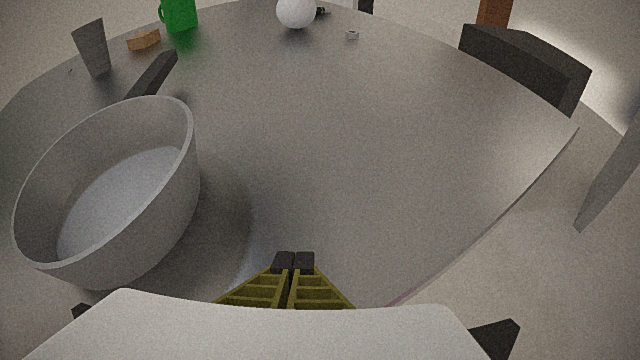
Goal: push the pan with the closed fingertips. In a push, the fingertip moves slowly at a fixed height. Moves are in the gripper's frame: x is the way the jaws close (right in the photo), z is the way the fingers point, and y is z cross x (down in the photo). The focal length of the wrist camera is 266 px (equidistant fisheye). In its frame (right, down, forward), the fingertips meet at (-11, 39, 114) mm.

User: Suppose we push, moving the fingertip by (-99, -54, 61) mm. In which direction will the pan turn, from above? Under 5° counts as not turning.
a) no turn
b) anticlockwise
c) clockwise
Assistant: b

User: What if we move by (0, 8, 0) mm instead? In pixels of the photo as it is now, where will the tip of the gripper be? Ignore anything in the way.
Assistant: (296, 283)

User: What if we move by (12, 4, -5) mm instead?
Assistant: (323, 281)
